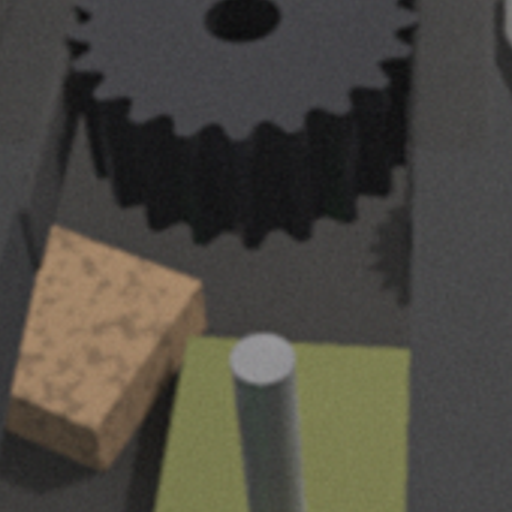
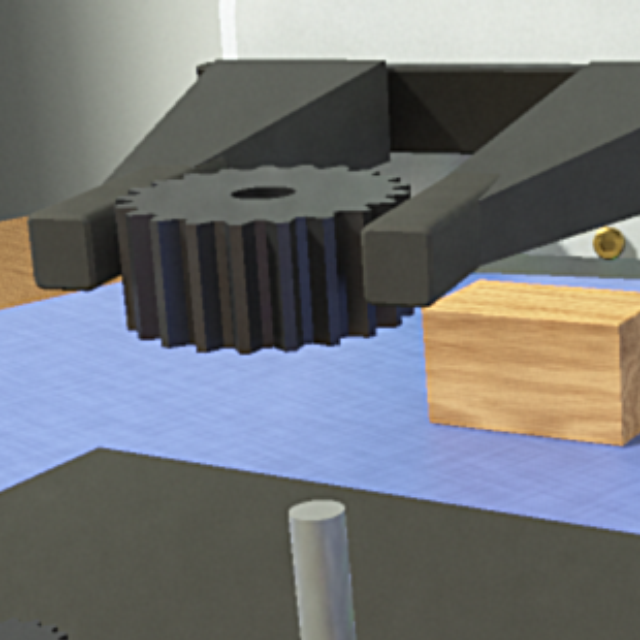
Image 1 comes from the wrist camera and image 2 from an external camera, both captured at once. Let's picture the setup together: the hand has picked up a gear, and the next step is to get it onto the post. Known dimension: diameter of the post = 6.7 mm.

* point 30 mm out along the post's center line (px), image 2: [293, 262]
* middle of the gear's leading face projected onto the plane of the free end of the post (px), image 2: [293, 533]
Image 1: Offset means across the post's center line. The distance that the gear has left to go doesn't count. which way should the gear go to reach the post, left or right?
left
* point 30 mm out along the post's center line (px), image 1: [244, 150]
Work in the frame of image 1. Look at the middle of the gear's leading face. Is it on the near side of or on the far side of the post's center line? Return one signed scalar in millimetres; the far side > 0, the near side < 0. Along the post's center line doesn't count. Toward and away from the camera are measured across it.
7.3
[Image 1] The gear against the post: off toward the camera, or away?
away
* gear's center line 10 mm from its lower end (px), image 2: [265, 223]
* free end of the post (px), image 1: [262, 358]
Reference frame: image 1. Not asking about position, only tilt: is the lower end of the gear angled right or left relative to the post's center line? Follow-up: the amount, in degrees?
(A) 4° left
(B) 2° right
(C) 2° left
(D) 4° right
B
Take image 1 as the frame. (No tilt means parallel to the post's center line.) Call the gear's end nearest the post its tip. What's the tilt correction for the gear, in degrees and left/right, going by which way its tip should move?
2° left
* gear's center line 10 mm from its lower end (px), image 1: [245, 46]
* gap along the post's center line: 26.0 mm
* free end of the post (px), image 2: [316, 510]
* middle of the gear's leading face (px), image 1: [254, 127]
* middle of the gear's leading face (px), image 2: [271, 313]
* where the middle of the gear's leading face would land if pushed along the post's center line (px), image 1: [267, 304]
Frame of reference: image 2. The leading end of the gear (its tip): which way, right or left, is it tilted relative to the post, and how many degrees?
Left, 2°
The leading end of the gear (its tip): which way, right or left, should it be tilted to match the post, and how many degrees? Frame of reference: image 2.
Right, 2°
